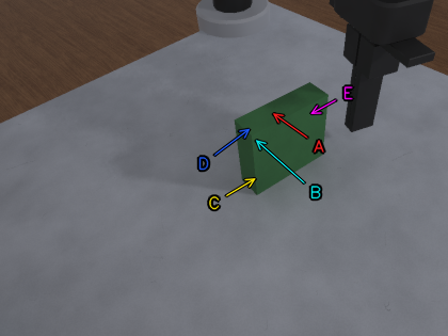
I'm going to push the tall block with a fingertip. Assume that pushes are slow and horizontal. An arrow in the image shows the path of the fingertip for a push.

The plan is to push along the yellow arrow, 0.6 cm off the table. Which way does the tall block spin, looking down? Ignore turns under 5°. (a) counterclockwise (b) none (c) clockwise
b
